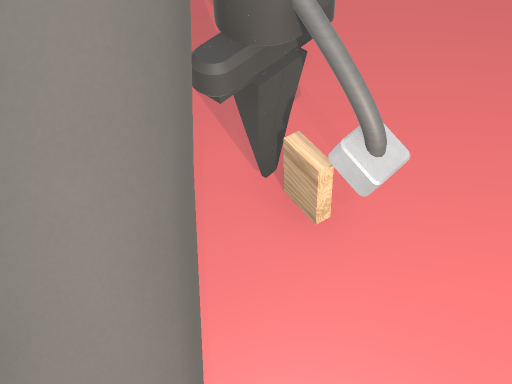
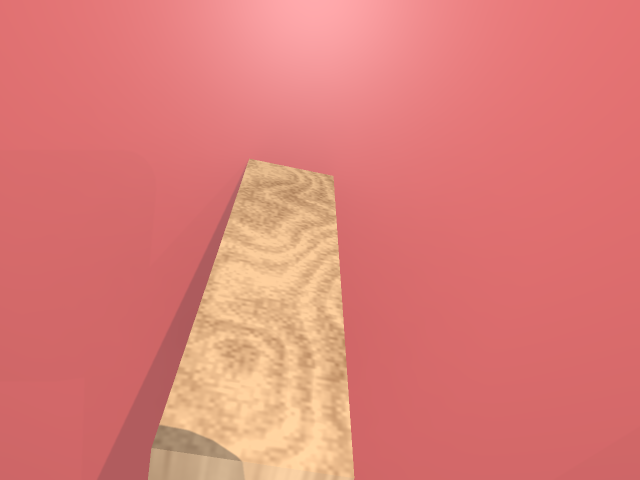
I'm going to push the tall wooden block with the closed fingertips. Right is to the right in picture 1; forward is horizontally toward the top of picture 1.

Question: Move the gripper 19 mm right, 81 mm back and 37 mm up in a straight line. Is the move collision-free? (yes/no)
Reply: no
